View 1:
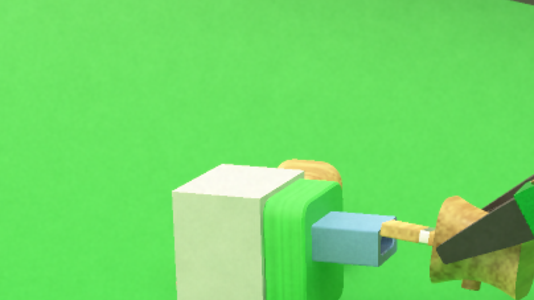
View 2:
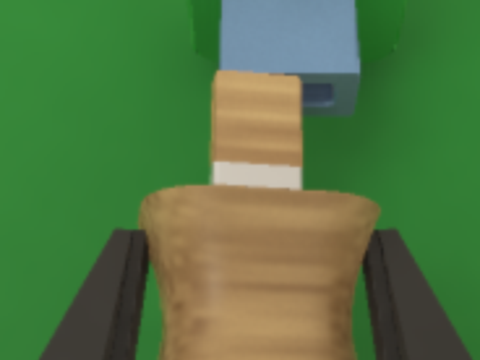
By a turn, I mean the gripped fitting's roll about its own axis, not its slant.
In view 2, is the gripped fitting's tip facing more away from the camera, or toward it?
Away
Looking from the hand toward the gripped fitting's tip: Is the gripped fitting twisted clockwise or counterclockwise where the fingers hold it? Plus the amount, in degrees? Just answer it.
Clockwise, 10 degrees
